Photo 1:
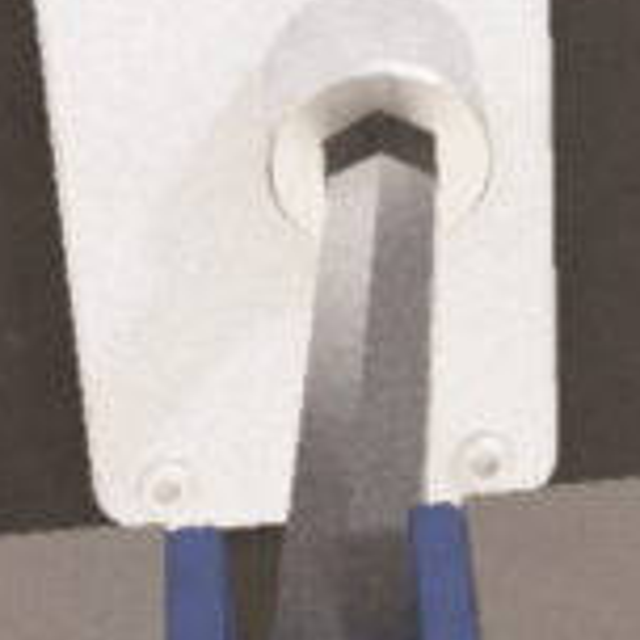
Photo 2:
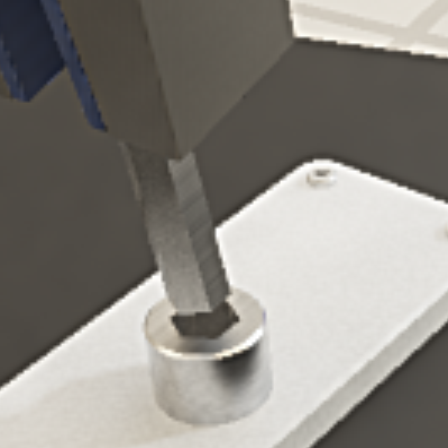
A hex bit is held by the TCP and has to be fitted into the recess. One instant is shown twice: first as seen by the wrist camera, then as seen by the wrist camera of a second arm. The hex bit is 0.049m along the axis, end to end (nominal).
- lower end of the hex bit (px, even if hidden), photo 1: (384, 199)
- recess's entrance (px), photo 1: (380, 165)
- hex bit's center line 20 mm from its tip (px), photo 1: (364, 450)
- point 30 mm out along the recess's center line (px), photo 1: (424, 528)
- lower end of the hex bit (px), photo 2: (200, 299)
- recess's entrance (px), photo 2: (204, 318)
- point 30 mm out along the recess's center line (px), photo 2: (176, 90)
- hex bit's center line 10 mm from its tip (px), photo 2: (179, 226)
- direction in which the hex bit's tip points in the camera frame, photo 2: [0.16, 0.76, 0.63]
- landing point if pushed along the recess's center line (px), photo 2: (203, 320)
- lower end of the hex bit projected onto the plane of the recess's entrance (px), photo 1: (381, 170)

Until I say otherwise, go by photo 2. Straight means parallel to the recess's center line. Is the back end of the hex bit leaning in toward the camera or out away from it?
away

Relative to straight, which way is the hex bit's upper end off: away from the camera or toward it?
Its upper end is off away from the camera.

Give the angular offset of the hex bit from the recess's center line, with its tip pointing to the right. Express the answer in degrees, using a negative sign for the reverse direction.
+8

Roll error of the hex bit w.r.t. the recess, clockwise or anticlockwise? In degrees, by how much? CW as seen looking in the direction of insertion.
1° anticlockwise
